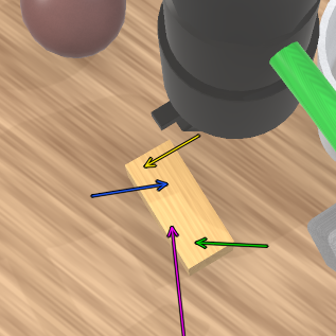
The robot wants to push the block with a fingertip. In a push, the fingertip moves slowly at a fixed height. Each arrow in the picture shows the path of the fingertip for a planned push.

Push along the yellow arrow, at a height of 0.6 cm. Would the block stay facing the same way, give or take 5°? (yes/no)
no

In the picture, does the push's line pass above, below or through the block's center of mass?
Above it

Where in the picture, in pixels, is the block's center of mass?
[179, 208]

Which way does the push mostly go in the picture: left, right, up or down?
left
